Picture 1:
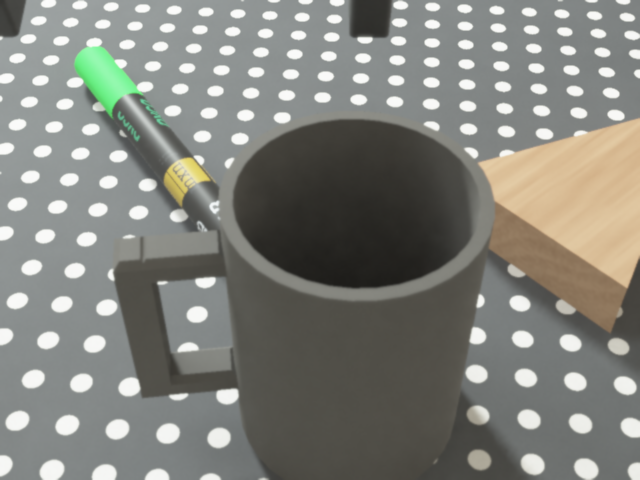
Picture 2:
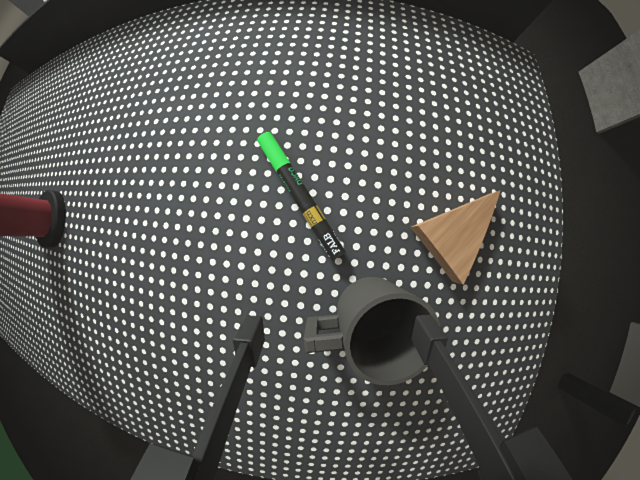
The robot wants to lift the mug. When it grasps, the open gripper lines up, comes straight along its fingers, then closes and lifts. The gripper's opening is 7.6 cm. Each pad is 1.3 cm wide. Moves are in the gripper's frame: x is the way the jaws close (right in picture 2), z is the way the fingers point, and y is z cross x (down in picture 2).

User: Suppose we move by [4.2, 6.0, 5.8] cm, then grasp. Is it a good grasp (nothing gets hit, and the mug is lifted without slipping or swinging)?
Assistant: Yes.
